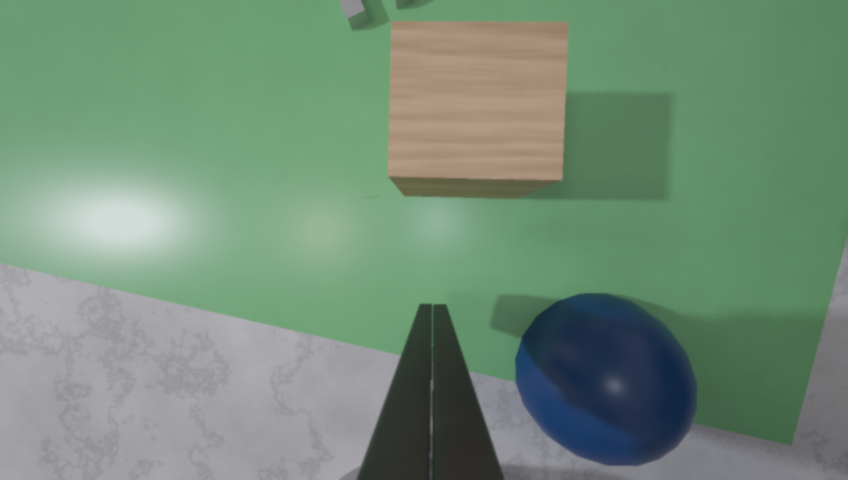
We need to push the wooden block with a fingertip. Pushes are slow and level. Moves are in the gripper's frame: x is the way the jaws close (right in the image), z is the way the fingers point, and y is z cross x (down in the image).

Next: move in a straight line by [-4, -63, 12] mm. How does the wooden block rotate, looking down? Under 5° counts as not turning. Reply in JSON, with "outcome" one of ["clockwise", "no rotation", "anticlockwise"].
{"outcome": "clockwise"}
